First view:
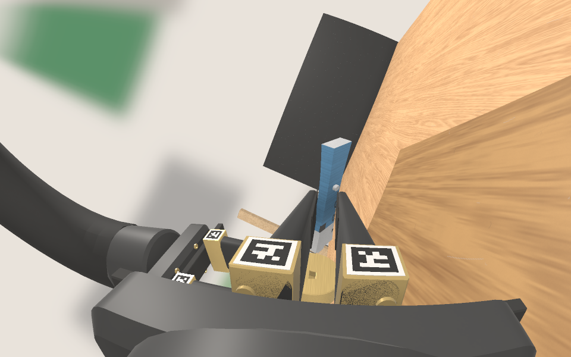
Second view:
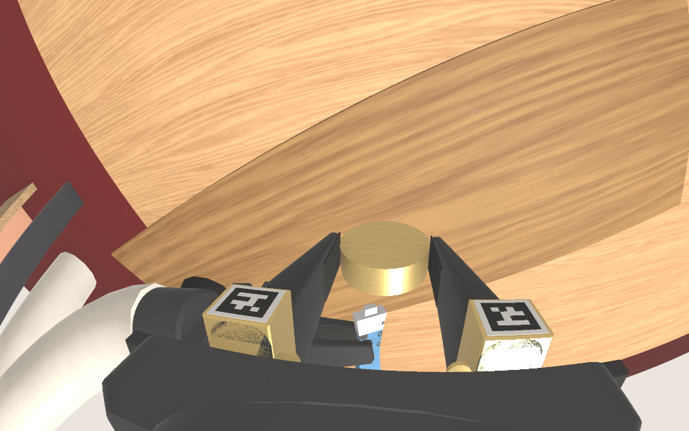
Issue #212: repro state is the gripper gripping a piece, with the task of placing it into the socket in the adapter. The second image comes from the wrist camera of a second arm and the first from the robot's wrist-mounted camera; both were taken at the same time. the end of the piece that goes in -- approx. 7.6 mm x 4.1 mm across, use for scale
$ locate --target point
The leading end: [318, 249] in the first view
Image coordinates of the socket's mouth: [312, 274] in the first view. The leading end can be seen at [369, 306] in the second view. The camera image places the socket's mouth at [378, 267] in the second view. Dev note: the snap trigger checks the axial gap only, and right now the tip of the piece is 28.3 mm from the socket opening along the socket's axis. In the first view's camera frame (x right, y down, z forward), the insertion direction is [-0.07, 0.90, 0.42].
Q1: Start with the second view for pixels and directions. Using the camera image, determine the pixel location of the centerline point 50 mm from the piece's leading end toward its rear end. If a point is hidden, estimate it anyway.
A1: [368, 358]
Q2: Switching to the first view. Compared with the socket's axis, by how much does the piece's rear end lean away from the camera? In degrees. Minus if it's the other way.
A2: -1
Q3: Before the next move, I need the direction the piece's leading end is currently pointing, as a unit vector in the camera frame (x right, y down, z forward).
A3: [-0.08, 0.89, 0.44]
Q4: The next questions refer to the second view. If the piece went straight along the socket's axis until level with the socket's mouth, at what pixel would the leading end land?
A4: [369, 266]
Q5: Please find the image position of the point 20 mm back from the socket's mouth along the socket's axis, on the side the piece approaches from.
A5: [378, 296]
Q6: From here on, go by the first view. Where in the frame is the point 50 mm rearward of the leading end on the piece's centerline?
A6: [331, 180]
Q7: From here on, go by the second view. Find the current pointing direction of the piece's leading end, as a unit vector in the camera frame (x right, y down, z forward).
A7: [-0.03, -0.88, -0.47]
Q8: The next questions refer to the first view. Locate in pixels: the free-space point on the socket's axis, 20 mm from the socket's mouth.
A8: [316, 254]
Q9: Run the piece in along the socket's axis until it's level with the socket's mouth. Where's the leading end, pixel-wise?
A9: [312, 279]
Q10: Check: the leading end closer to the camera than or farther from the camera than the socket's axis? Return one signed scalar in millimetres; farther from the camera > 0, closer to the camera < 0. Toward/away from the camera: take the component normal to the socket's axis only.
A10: -4.8
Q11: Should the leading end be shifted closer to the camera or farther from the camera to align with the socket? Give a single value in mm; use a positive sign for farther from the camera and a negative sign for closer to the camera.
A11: +4.8
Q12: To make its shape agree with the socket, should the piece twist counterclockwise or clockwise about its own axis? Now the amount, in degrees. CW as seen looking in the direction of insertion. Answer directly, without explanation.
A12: counterclockwise, 33°
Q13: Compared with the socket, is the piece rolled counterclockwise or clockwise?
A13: clockwise
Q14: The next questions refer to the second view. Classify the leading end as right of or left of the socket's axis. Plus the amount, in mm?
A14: left, 4.8 mm
